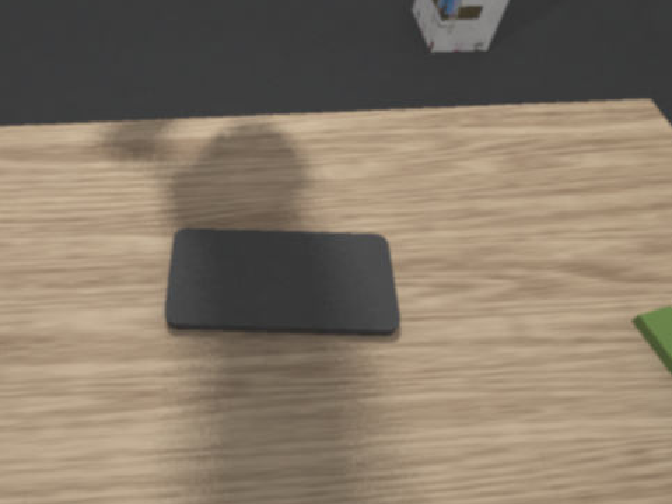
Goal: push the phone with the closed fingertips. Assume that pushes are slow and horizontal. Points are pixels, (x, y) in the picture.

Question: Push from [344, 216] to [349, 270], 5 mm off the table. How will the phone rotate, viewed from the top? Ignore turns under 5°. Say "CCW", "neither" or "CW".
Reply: CW

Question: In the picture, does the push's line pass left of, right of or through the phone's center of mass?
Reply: Right of it

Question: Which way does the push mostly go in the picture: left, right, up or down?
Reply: down
